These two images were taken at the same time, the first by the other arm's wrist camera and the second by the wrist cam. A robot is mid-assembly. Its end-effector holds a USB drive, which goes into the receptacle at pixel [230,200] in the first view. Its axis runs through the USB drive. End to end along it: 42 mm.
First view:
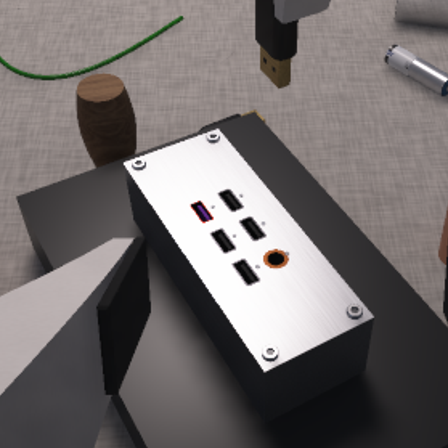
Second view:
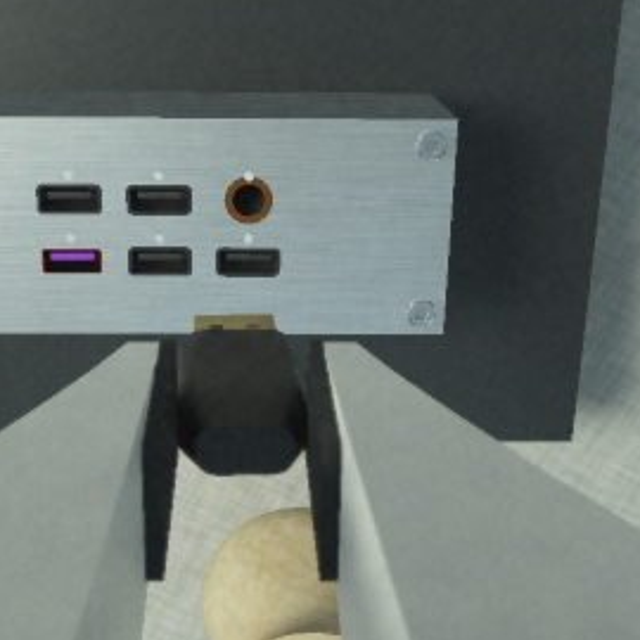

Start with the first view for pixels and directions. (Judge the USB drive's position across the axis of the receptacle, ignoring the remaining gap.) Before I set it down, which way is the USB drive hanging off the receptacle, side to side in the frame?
Right

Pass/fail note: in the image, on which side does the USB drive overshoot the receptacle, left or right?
Right

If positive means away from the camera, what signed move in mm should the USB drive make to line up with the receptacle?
+30.7 mm

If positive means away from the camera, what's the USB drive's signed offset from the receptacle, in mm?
-30.7 mm
